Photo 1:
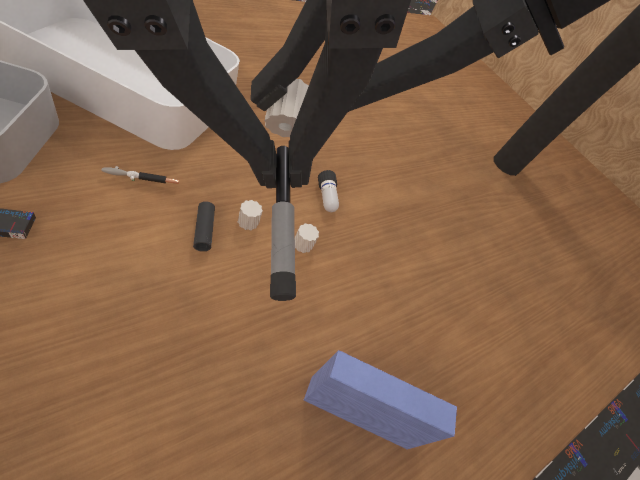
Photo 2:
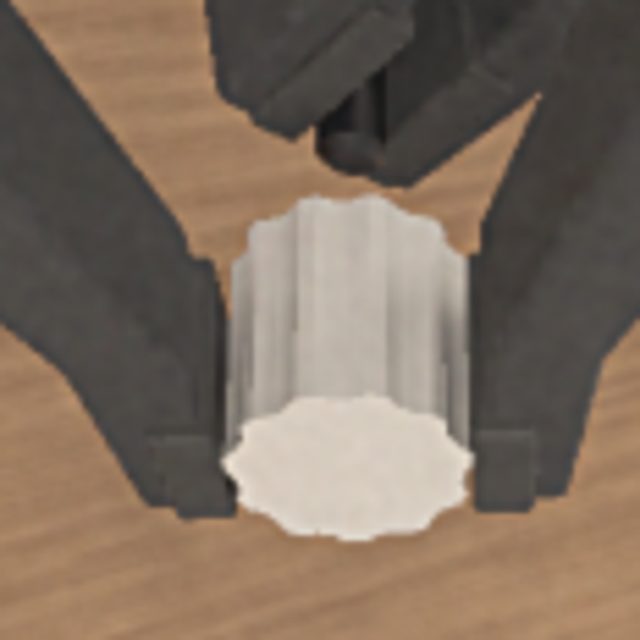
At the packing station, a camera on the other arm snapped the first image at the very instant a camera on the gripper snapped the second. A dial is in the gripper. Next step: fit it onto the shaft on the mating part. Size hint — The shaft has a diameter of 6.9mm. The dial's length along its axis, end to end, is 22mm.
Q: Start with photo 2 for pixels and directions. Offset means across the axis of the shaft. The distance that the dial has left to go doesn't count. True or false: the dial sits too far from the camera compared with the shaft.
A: False

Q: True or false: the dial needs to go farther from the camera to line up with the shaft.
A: True

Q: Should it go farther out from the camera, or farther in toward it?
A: Farther out from the camera, 1.6 mm.

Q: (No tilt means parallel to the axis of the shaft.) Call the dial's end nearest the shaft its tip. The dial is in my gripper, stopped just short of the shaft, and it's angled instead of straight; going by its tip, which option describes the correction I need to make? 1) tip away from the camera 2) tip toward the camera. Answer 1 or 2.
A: 2

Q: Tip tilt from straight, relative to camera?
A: 14° away from the camera.

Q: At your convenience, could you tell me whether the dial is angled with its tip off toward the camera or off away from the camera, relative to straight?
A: Away
